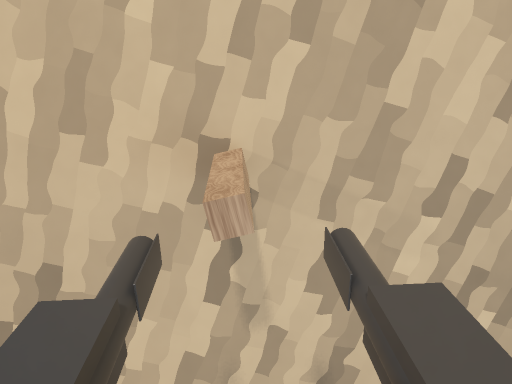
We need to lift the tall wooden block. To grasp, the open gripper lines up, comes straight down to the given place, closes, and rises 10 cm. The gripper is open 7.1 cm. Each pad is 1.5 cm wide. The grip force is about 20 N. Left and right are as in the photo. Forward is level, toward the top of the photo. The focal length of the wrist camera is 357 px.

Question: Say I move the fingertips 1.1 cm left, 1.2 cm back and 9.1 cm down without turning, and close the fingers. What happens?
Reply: It's held firmly, and lifts cleanly.

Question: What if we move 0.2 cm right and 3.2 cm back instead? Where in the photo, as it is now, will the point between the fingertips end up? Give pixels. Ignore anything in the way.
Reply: (247, 306)

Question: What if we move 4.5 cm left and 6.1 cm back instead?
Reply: (151, 359)

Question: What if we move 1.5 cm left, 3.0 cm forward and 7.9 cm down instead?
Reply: (215, 141)

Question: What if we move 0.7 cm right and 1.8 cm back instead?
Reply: (258, 281)

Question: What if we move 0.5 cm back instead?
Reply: (243, 256)

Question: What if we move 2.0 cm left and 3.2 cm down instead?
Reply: (202, 216)

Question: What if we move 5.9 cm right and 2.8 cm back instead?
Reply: (369, 295)

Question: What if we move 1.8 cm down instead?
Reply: (242, 227)
